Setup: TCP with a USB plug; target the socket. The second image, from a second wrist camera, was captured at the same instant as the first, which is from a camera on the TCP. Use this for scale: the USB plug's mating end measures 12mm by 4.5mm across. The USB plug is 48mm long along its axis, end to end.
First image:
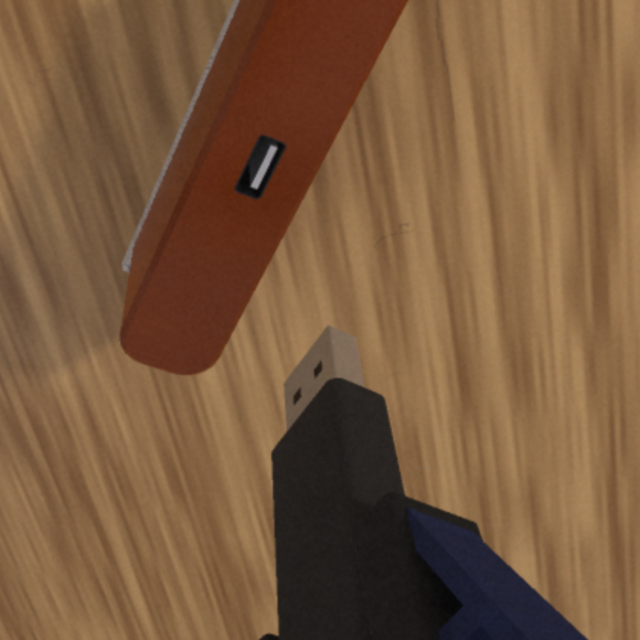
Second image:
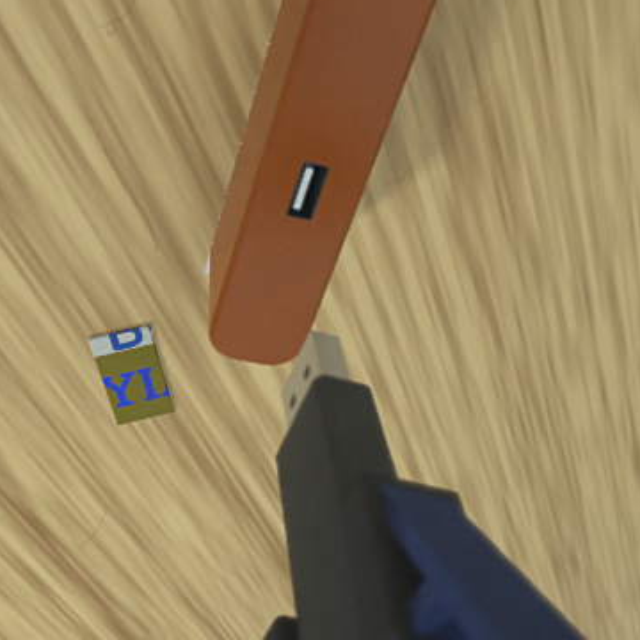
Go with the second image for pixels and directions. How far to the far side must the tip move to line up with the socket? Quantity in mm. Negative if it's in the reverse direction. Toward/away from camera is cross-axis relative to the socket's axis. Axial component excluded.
+2

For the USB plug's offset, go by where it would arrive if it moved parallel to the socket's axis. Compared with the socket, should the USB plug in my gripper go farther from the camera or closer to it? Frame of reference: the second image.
It should go farther from the camera.

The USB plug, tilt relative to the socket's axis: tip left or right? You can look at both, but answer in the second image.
Left

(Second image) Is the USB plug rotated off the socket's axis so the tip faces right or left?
Left

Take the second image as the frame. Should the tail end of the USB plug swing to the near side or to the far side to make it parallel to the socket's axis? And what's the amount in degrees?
2 deg to the far side

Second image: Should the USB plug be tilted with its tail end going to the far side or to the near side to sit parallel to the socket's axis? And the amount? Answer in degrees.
2 deg to the far side

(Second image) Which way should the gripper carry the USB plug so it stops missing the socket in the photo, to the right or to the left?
It should carry it to the right.

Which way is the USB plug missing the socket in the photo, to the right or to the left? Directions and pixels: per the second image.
It's missing it to the left.

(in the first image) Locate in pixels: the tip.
x=318, y=360

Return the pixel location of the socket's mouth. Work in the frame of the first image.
x=259, y=167

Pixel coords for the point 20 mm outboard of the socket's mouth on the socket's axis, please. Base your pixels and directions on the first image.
x=266, y=218

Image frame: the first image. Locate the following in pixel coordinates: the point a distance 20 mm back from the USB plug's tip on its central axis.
x=332, y=476

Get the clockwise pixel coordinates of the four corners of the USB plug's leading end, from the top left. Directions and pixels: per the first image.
x=327, y=323, x=356, y=336, x=310, y=394, x=282, y=383

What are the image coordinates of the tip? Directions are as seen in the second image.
x=309, y=364

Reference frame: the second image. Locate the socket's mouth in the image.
x=307, y=191

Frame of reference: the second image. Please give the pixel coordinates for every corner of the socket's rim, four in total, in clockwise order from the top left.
x=304, y=162, x=328, y=167, x=310, y=219, x=287, y=214

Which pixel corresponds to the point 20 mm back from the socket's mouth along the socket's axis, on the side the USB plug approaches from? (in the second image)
x=318, y=242

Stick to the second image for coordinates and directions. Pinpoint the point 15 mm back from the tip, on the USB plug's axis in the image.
x=325, y=438

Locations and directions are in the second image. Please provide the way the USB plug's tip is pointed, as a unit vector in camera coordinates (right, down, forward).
[-0.06, -0.46, 0.89]

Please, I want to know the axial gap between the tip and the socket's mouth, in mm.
56

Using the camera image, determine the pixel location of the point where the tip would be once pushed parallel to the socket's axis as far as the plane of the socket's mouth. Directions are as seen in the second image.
x=281, y=185

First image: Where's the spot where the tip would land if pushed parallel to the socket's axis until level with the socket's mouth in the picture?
x=285, y=177
